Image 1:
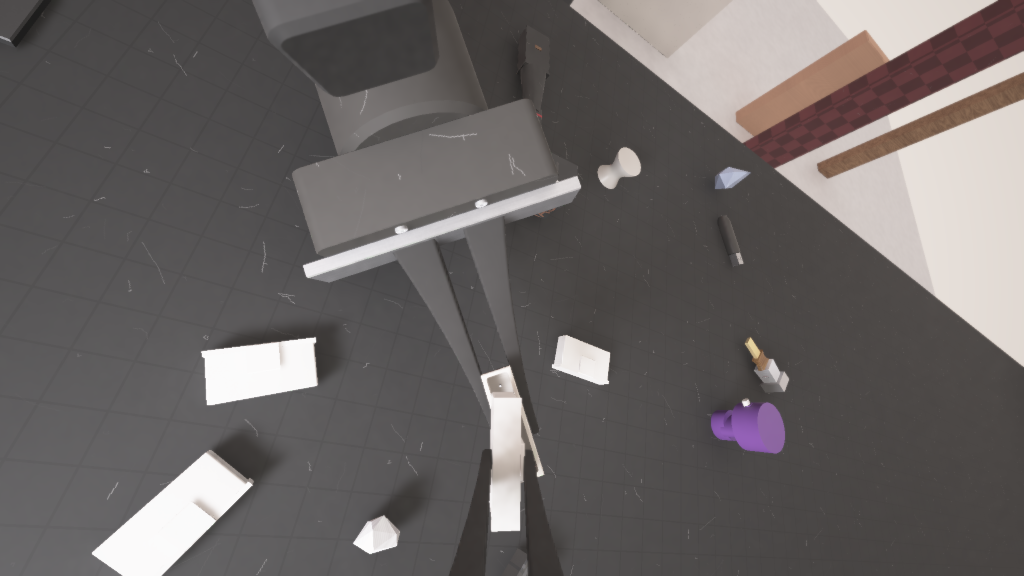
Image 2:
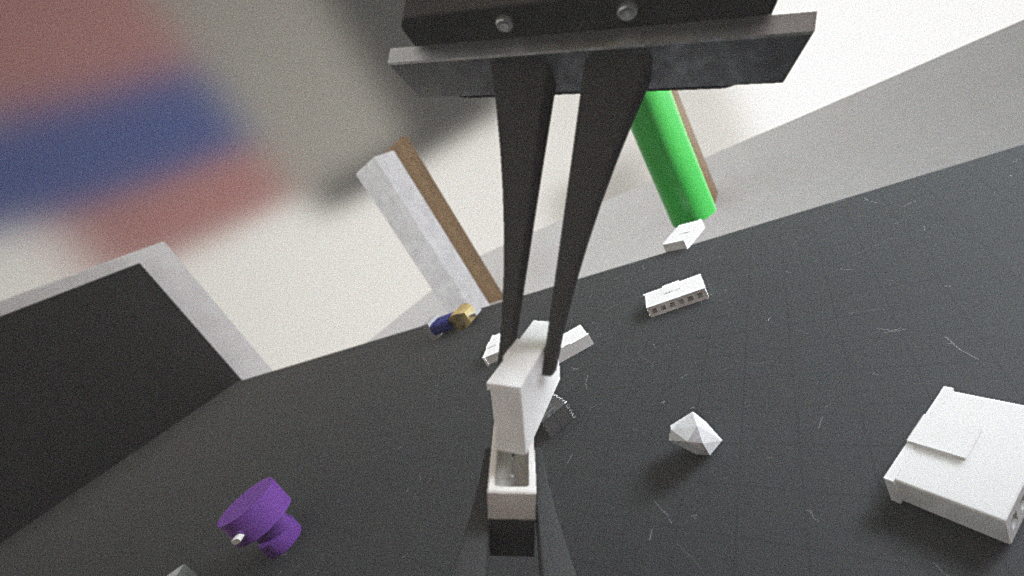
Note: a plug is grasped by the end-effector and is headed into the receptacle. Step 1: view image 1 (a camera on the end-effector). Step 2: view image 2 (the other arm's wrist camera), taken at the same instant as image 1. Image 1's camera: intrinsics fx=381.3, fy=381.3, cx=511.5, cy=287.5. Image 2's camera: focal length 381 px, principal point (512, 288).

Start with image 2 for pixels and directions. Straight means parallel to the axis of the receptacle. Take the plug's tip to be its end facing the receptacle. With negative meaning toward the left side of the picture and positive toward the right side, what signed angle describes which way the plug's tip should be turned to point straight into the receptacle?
-4.4°
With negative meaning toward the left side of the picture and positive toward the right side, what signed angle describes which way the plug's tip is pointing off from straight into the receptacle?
+4.4°
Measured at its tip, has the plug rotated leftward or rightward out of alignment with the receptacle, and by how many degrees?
Rightward, 4.4°
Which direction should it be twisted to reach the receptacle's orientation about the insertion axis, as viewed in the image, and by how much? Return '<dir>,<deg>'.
counterclockwise,18.7
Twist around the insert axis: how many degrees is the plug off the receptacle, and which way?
18.7°, clockwise
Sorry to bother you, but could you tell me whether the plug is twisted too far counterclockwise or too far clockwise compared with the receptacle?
Clockwise
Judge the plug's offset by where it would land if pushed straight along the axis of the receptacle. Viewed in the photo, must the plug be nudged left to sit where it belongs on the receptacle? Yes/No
Yes
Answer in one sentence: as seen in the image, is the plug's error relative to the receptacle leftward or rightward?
Its error is rightward.
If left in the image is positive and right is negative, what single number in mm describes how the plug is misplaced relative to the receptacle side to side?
-5.8 mm
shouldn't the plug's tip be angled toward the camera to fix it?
no
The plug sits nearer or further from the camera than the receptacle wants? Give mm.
Further, 5.5 mm.
